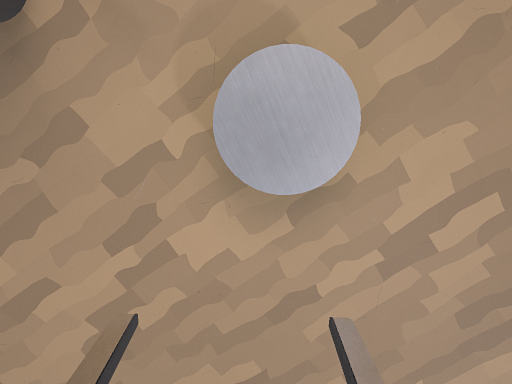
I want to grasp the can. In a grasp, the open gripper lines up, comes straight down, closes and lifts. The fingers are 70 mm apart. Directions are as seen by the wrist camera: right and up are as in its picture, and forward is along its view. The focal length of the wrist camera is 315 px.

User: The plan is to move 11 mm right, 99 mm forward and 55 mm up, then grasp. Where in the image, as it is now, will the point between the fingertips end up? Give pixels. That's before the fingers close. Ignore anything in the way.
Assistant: (260, 180)

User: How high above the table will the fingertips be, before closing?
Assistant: 12 mm

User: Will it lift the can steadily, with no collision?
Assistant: No
